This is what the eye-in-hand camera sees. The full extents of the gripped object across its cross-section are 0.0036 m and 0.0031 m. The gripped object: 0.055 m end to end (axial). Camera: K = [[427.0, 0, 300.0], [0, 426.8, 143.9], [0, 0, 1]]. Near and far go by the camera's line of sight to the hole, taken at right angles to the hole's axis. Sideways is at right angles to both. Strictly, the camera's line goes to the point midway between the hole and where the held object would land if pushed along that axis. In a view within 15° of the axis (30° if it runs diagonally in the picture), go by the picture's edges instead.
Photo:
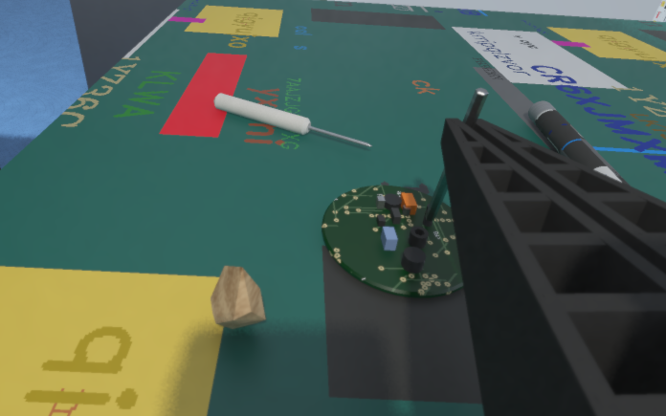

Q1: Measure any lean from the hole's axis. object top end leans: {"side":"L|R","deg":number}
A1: {"side":"R","deg":5}
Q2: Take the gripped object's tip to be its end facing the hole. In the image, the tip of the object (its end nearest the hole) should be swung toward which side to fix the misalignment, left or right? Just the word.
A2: right
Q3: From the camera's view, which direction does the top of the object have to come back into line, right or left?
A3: Left
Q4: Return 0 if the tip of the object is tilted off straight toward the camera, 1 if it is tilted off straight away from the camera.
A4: 1
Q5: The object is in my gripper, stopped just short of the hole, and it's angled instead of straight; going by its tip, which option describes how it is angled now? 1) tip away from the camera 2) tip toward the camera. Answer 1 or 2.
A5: 1
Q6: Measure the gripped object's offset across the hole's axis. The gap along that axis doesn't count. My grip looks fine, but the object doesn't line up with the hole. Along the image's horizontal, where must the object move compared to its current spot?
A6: To the left of it.
